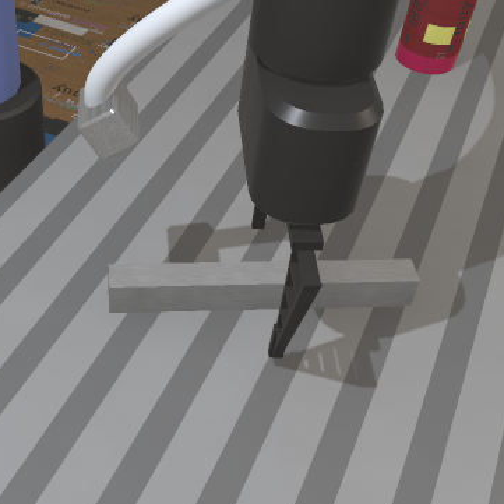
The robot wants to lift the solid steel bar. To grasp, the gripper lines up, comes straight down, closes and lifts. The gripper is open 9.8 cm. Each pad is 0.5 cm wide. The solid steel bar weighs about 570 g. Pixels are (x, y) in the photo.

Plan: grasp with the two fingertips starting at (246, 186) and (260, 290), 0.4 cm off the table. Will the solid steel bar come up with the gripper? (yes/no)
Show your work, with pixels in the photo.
Way in: a finger hits the solid steel bar at (258, 271).
Answer: no
